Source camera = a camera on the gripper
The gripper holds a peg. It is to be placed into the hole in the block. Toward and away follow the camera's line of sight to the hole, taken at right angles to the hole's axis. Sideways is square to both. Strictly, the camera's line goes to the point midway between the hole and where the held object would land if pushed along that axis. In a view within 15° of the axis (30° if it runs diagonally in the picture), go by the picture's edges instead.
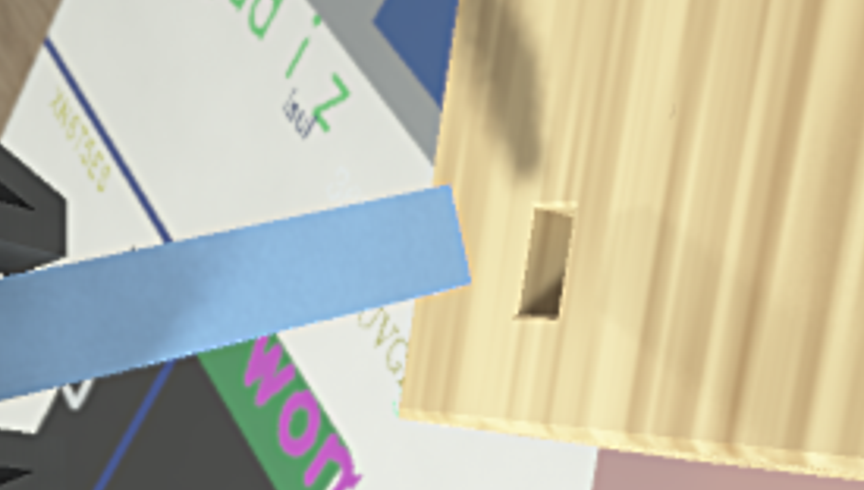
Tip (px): (446, 238)
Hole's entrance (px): (543, 260)
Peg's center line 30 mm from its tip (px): (122, 312)
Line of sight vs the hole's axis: 44.7 degrees
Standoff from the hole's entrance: 12 mm
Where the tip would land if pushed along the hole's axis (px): (552, 262)
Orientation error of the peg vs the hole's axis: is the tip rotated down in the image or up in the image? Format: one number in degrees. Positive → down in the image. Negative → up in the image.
-18.4
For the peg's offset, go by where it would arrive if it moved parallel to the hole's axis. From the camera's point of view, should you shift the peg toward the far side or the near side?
The far side
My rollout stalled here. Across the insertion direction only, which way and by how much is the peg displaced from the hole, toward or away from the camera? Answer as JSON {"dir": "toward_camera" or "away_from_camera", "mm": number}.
{"dir": "toward_camera", "mm": 1}
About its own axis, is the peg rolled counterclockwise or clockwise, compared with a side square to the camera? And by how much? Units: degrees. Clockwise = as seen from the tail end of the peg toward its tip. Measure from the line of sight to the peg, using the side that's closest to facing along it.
Counterclockwise, 3.3 degrees
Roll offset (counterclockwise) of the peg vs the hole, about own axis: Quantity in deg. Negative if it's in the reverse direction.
+11.5
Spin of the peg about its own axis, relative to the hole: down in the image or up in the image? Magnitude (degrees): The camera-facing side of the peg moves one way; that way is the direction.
Up, 11.5 degrees
